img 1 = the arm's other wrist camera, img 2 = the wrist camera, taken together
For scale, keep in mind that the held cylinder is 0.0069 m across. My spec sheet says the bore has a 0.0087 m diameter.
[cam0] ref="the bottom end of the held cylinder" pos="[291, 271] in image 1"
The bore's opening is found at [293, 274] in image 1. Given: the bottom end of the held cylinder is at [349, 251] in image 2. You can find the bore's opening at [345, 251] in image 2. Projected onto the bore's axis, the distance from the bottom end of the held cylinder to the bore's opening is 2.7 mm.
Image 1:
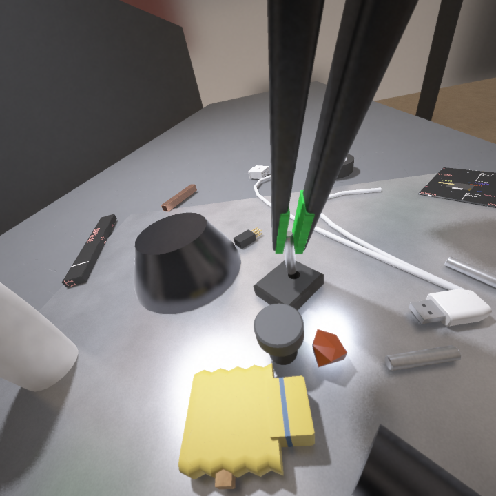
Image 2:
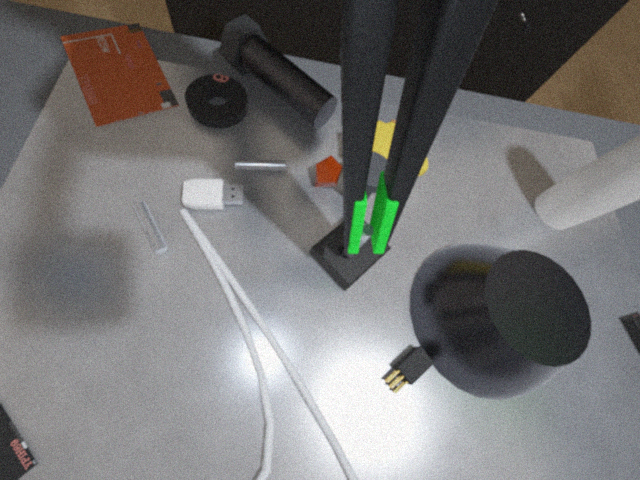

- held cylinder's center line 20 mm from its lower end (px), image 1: [289, 249]
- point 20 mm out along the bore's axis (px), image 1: [292, 253]
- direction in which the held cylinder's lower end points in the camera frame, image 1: [0.18, 0.78, 0.60]
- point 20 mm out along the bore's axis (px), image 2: [355, 239]
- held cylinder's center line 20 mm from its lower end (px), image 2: [359, 239]
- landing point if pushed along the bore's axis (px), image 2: [348, 253]
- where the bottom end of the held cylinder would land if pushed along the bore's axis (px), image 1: [291, 274]
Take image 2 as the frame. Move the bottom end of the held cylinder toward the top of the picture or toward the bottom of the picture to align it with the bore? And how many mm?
0.9 mm up
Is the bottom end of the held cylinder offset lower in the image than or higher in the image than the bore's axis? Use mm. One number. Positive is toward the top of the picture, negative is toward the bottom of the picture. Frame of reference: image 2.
-0.9
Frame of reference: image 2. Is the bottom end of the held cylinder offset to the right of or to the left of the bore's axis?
right
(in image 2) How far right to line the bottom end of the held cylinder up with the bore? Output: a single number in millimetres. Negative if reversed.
-1.5
